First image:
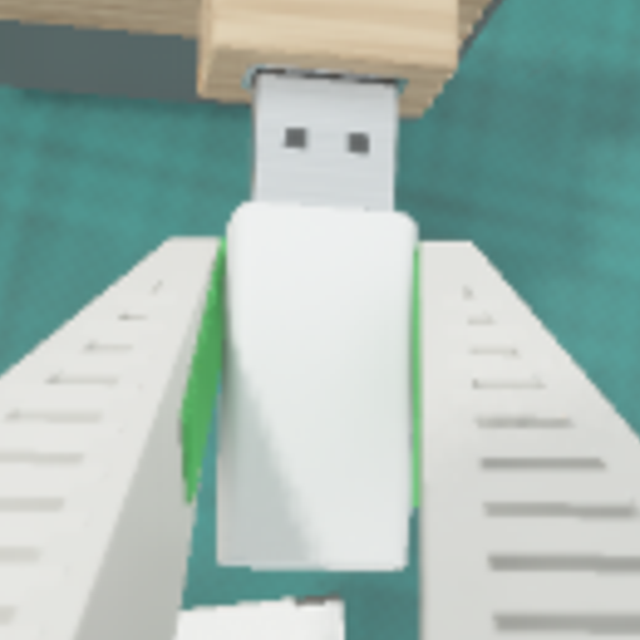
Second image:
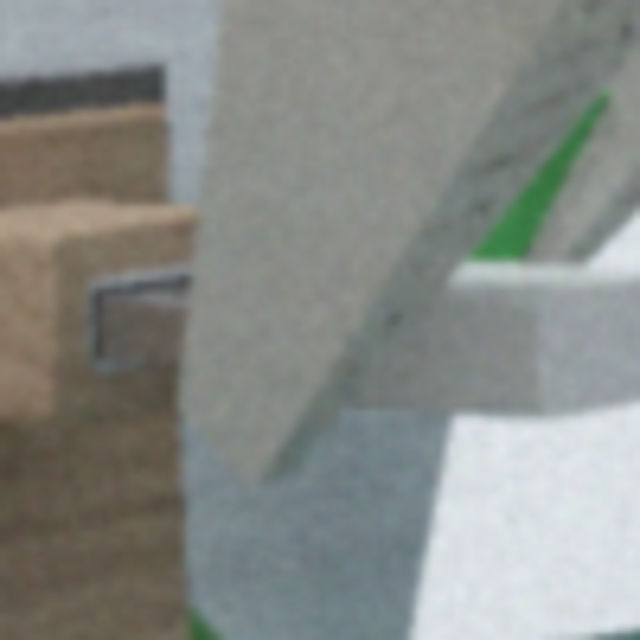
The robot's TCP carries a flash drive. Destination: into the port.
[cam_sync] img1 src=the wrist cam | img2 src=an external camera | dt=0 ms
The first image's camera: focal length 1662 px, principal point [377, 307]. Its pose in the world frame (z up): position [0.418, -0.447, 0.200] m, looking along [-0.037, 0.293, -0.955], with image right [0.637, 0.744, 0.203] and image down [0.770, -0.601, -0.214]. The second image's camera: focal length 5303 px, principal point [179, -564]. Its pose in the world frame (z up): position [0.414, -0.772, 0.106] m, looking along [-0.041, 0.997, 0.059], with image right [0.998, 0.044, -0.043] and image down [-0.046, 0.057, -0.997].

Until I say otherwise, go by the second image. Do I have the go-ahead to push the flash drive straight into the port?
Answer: Yes. It's lined up and straight, so slide it straight in.

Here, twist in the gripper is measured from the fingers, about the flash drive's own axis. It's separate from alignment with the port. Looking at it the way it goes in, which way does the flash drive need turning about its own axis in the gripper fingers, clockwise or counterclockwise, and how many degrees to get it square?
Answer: 13° counterclockwise

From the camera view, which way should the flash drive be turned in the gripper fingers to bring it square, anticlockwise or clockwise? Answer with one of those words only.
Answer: anticlockwise
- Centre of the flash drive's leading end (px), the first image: [323, 86]
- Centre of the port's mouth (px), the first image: [324, 83]
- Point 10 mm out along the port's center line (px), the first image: [321, 195]
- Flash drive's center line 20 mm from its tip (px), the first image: [317, 312]
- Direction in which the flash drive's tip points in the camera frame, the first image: [0.02, -0.97, 0.22]
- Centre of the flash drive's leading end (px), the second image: [158, 318]
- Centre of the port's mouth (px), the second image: [156, 316]
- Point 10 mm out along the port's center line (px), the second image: [260, 322]
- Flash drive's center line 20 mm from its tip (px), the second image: [370, 331]
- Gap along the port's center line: 0.2 mm
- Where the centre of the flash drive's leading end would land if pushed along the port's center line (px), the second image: [157, 318]
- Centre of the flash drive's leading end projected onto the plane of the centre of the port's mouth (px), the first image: [323, 84]
